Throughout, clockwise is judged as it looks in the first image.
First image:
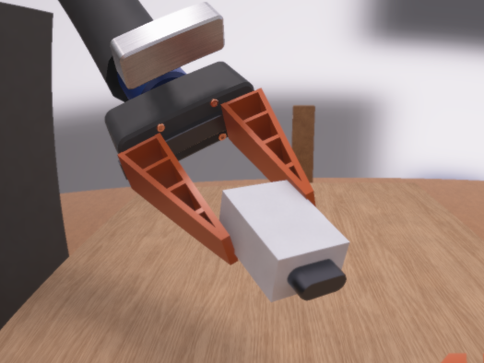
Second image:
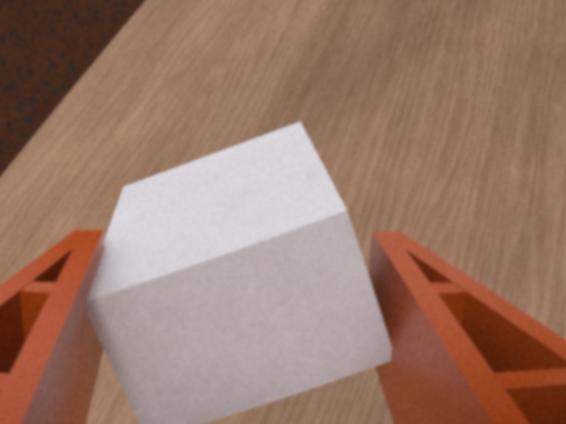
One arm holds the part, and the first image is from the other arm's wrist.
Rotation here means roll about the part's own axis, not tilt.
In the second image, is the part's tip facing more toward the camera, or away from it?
Away

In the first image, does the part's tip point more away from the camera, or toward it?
Toward

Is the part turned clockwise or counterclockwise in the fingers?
Clockwise

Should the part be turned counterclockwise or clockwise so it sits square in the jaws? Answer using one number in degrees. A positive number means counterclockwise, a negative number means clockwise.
21
